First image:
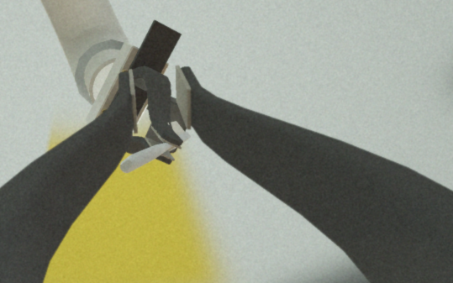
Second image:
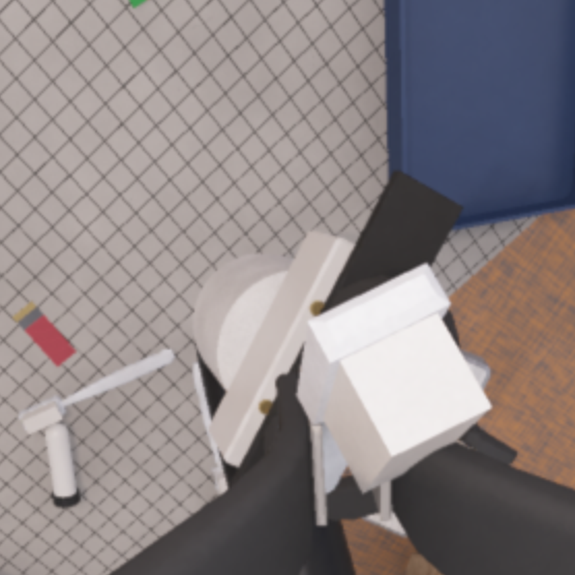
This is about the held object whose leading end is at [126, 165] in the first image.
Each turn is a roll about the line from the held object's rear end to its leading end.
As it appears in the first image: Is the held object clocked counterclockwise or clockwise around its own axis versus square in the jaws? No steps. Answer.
clockwise
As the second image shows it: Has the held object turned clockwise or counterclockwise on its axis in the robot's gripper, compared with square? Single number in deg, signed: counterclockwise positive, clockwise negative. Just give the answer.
+22.2
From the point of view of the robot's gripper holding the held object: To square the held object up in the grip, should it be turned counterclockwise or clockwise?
clockwise
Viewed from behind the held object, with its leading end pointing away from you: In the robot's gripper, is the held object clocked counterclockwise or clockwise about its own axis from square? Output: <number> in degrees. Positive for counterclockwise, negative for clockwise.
+22.2
